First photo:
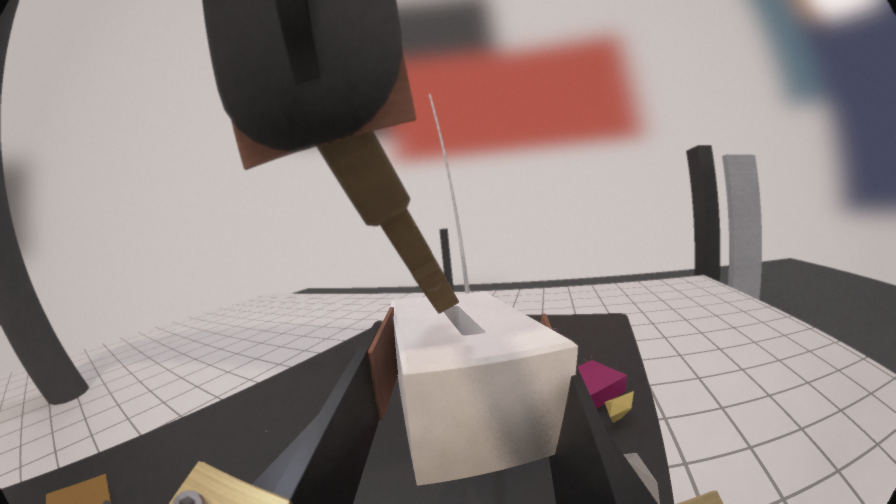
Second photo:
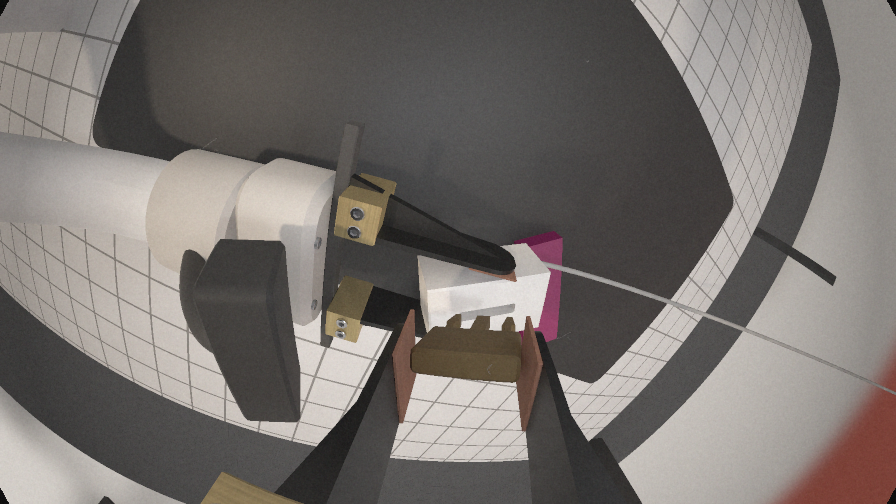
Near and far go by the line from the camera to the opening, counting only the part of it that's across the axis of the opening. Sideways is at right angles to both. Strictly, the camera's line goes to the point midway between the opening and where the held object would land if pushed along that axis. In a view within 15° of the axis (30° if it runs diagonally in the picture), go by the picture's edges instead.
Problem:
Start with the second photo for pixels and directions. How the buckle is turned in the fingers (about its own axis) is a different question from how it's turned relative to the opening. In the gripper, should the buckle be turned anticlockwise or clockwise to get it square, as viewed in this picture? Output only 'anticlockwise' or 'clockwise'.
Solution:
clockwise

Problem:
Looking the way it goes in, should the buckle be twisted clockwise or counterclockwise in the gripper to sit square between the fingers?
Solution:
It should be twisted clockwise in the gripper.

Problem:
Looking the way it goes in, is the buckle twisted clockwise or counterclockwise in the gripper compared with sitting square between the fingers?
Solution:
It's twisted counterclockwise in the gripper.

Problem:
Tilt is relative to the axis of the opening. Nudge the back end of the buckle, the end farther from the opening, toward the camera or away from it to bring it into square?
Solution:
Away from it

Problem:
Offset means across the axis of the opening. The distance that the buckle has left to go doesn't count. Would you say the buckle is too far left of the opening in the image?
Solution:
Yes

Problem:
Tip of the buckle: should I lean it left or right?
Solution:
Left.

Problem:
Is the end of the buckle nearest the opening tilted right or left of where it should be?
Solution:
right

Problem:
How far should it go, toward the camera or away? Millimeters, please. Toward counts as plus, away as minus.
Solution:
-9.1 mm

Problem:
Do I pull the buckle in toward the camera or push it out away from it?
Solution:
Push it out away from the camera, 9.1 mm.
